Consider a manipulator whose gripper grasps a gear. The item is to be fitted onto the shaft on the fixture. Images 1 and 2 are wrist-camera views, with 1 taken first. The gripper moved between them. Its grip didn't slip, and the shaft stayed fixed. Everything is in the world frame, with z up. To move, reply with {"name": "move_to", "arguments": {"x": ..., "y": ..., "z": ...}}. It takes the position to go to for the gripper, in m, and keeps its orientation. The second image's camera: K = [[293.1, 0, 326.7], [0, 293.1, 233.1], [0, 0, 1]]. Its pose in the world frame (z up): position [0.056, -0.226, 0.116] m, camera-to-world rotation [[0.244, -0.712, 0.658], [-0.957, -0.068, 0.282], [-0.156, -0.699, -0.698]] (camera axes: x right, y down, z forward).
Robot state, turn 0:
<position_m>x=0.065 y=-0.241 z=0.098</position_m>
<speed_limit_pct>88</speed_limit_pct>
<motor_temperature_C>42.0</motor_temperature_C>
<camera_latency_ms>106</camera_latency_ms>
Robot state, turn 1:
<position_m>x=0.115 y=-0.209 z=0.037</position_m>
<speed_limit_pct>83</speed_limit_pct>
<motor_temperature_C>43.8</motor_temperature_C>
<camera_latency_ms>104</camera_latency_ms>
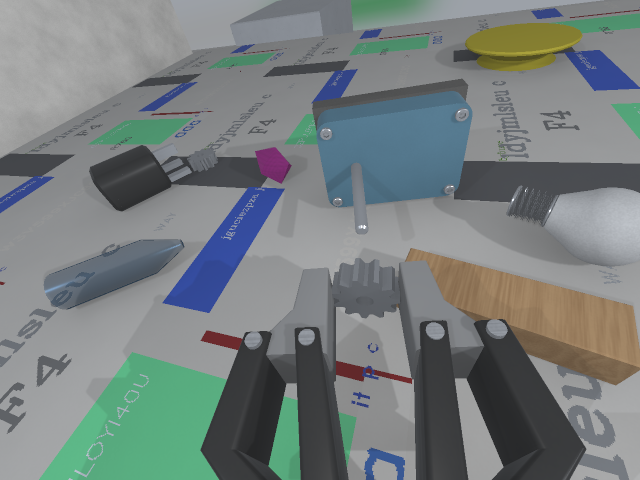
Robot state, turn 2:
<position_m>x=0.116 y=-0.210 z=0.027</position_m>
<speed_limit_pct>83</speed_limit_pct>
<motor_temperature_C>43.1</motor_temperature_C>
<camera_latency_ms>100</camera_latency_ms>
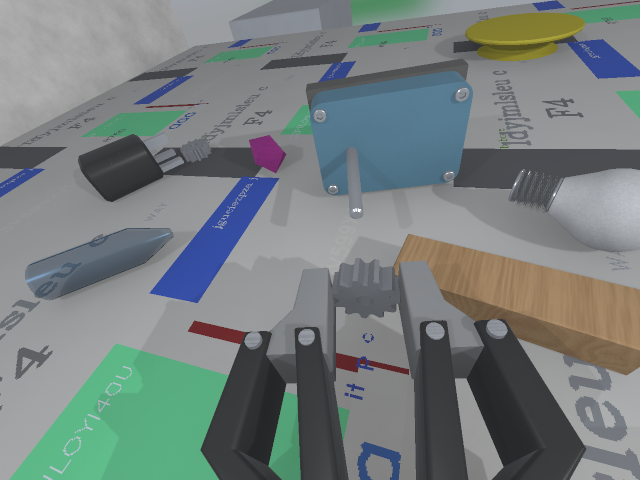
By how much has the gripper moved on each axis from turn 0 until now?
x=0.051 y=0.031 z=-0.071

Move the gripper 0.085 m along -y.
{"name": "move_to", "arguments": {"x": 0.116, "y": -0.295, "z": 0.027}}
